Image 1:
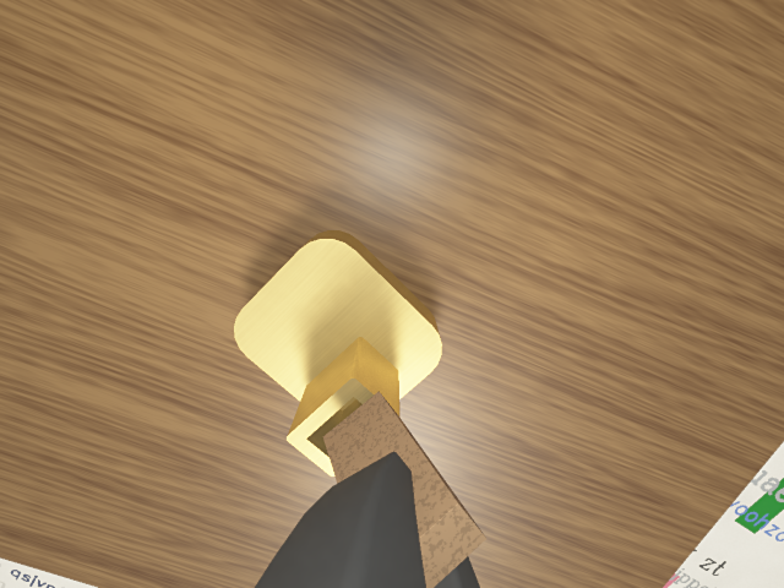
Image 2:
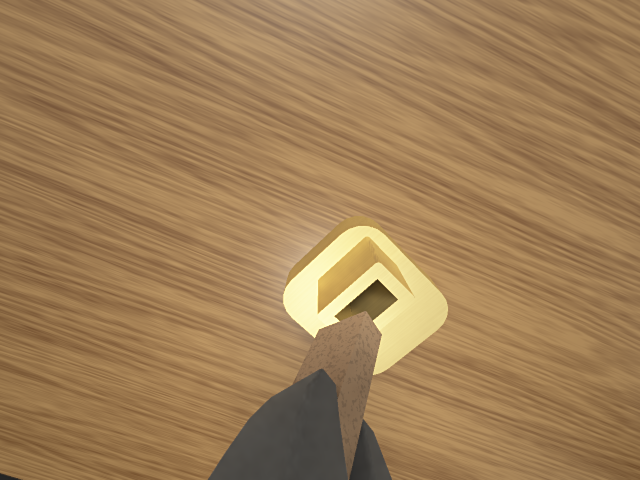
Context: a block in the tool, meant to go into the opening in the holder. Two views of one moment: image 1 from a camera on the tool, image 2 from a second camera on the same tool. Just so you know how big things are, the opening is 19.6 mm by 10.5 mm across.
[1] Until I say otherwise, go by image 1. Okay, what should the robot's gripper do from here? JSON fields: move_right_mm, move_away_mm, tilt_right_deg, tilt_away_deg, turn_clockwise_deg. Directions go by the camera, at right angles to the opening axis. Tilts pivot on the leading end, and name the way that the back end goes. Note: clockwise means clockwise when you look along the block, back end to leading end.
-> {"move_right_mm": -4.9, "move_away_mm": 6.2, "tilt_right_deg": -16, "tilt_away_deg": 10, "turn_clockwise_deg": -10}
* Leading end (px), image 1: [361, 425]
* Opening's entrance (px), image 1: [342, 429]
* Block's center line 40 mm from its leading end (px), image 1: [411, 525]
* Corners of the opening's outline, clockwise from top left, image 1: [306, 438], [353, 396], [380, 420], [332, 460]
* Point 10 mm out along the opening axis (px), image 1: [338, 452]
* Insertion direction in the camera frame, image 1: [0.00, -0.30, 0.95]
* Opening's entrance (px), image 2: [366, 307]
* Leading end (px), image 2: [349, 331]
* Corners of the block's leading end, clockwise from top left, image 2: [318, 329], [365, 310], [382, 334], [334, 350]
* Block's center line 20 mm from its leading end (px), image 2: [333, 377]
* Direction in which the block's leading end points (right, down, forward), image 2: [0.30, -0.40, 0.87]
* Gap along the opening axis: 6.0 mm
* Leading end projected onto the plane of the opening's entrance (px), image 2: [348, 321]
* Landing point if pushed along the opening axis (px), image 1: [363, 413]

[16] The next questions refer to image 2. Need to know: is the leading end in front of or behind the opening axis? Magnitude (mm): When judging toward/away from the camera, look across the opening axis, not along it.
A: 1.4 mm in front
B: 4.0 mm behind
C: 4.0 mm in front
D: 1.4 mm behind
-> B

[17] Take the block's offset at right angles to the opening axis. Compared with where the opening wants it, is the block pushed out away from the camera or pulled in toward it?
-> Pushed out

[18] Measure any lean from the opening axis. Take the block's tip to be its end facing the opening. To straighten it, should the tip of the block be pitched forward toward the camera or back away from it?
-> The tip should be pitched back away from the camera.

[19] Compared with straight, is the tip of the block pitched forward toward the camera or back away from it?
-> The tip is pitched forward toward the camera.
